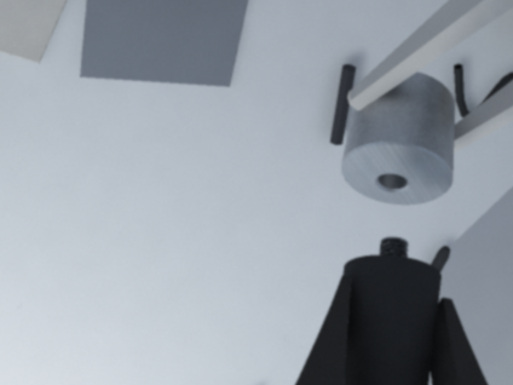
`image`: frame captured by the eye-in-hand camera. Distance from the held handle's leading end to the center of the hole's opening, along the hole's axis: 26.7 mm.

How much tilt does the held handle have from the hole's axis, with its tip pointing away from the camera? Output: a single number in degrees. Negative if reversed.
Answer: -2.7
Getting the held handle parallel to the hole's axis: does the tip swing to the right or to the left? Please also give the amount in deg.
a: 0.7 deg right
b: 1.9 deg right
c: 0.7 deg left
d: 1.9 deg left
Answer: b
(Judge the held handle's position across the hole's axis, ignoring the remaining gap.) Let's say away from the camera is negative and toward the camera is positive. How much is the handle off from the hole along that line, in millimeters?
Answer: +6.2 mm
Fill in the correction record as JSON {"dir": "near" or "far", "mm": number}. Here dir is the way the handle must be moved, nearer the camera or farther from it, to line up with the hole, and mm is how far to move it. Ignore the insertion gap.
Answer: {"dir": "far", "mm": 6.2}
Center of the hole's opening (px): (392, 183)
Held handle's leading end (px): (394, 242)
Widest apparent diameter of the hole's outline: 30 px
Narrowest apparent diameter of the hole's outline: 16 px
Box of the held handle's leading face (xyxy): [380, 236, 408, 247]
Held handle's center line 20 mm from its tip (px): (390, 302)
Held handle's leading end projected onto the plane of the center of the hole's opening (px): (401, 175)
